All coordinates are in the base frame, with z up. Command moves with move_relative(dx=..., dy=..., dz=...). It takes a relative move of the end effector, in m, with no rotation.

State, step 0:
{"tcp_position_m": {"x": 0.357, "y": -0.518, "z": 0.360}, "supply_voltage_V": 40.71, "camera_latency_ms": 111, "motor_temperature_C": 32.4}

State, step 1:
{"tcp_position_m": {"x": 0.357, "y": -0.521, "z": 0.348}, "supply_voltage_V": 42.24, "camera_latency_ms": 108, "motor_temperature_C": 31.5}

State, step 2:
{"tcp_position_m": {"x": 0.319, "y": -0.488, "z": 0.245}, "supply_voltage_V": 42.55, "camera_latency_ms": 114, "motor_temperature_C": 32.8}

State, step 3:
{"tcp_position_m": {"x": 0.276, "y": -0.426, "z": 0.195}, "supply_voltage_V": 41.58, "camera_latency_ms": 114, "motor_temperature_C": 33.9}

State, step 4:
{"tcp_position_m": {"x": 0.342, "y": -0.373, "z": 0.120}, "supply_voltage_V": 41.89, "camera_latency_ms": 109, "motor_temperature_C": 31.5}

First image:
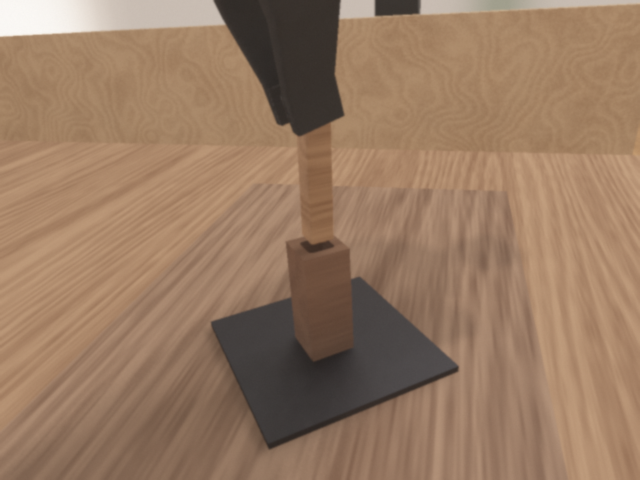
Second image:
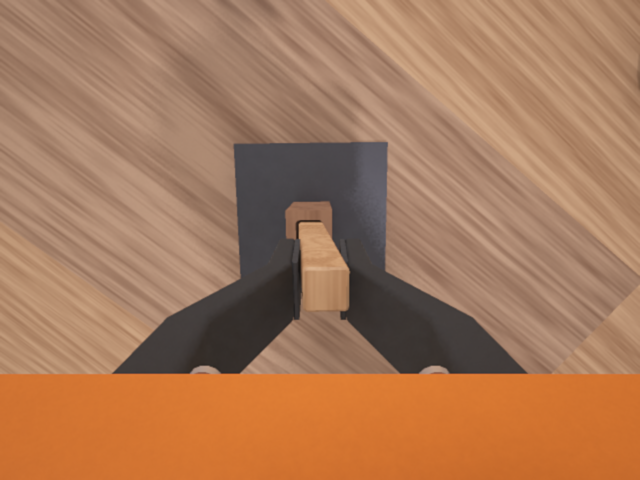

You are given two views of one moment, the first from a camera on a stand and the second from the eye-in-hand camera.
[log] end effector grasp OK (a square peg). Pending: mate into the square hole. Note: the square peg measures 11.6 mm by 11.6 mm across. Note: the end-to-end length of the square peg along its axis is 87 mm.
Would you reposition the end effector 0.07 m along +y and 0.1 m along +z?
move_relative(dx=0.000, dy=0.070, dz=0.100)

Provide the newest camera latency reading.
109 ms
